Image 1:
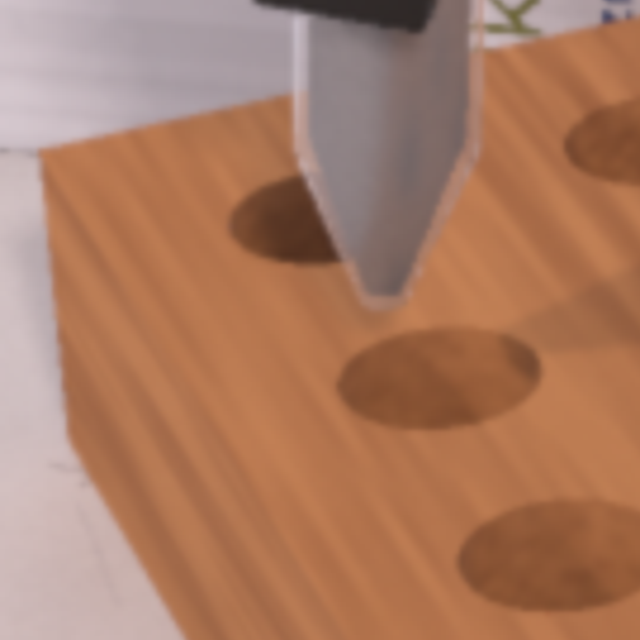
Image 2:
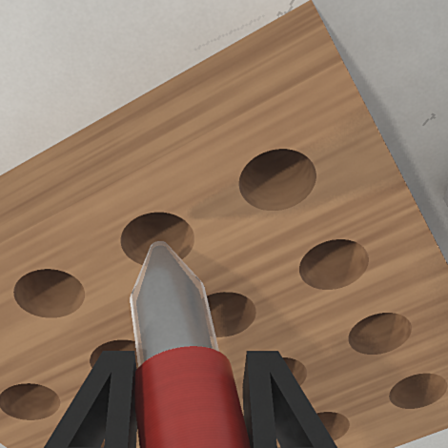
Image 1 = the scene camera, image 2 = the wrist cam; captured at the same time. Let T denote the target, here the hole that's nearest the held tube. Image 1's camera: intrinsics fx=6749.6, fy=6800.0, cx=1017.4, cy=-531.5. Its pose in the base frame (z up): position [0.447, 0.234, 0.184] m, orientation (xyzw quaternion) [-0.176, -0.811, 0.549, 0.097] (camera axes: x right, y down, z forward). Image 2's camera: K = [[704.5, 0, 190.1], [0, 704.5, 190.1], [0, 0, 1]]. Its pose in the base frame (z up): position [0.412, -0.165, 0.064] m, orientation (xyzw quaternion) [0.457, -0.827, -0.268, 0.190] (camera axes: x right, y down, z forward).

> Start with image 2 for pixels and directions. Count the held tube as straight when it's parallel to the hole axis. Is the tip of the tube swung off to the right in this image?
No.
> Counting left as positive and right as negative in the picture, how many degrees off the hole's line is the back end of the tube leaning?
-5°
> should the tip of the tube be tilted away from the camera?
yes
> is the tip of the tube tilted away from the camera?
no
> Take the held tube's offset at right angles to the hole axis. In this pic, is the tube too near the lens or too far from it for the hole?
Too near
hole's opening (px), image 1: (440, 377)
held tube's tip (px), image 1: (383, 300)
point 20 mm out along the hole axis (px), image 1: (417, 91)
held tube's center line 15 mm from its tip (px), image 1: (388, 76)
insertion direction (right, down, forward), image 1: [0.04, 0.93, 0.38]
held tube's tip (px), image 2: (158, 247)
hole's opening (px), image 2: (157, 240)
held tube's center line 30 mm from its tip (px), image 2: (188, 409)
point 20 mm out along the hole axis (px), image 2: (161, 329)
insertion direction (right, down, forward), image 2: [-0.07, -0.62, 0.78]
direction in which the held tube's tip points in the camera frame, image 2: [-0.16, -0.67, 0.73]
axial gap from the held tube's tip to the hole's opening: 0.0052 m
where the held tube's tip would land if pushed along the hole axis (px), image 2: (157, 226)
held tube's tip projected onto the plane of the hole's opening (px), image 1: (389, 374)
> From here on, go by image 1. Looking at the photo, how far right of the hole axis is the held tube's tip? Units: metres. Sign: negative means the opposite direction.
-0.0031
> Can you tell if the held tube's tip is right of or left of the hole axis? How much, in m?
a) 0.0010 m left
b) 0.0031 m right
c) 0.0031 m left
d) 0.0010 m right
c
